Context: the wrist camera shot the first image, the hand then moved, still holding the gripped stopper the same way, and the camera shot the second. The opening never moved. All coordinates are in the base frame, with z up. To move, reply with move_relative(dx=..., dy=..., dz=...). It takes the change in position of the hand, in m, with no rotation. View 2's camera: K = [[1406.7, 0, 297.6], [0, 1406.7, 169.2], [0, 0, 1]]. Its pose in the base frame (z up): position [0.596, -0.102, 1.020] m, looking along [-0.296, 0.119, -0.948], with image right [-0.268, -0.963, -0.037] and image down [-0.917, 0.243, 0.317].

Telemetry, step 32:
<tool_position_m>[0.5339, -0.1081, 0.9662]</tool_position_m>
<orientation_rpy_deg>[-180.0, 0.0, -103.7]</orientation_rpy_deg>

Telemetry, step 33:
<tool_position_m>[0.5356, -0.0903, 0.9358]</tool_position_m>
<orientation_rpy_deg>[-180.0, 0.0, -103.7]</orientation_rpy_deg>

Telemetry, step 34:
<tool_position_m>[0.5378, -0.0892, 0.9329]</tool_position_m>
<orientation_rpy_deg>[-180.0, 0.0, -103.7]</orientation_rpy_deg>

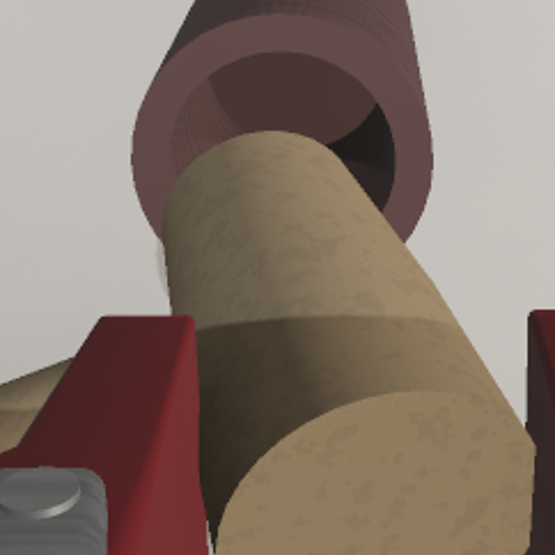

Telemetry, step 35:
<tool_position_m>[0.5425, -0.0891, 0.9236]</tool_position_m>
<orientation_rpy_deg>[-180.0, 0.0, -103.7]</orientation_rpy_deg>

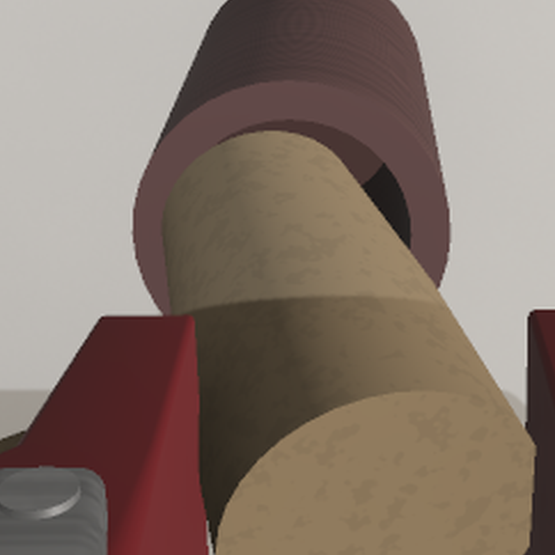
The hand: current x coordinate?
0.5425
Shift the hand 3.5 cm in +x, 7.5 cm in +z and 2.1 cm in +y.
move_relative(dx=0.0350, dy=0.0210, dz=0.0750)
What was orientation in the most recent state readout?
[-180.0, 0.0, -103.7]
